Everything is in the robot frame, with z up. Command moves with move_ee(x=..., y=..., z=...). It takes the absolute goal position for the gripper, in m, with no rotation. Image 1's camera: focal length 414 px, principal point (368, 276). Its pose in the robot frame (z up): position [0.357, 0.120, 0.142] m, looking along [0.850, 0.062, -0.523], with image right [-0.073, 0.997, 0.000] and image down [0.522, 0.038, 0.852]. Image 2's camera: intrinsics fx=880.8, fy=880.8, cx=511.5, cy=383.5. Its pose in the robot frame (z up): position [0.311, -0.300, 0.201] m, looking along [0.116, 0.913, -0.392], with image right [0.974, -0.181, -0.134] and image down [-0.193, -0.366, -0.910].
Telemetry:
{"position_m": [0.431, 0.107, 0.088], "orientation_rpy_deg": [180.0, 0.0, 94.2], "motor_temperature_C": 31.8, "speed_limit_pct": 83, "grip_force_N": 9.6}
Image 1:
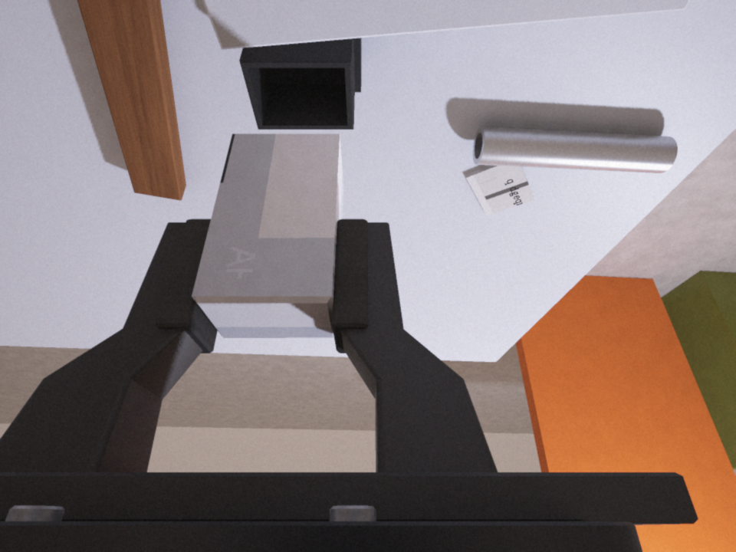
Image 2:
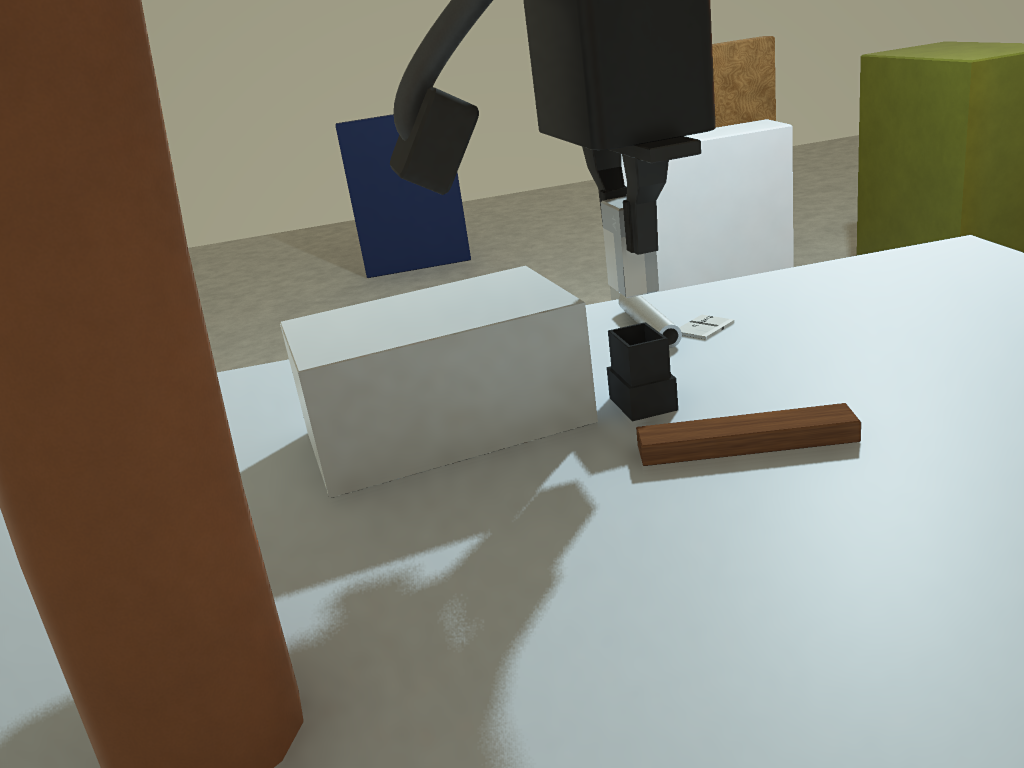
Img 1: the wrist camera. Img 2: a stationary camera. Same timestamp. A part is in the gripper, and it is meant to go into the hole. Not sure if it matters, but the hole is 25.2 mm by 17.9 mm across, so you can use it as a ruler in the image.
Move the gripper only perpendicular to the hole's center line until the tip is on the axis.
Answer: move_ee(x=0.431, y=0.107, z=0.088)
